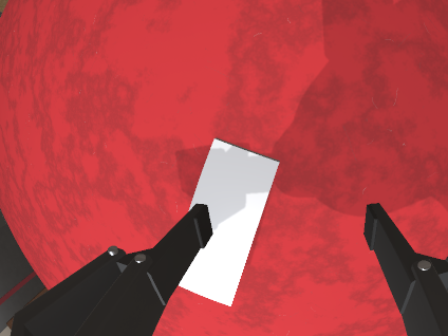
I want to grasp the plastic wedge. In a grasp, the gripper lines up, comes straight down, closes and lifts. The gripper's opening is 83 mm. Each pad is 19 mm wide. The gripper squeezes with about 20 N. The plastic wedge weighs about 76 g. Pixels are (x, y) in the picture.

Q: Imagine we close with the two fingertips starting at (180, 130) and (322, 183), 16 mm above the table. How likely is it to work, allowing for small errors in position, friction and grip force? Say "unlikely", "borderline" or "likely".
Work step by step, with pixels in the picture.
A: Way in: clear.
Between the pads: nothing. They close 9 mm short of it.
Answer: unlikely
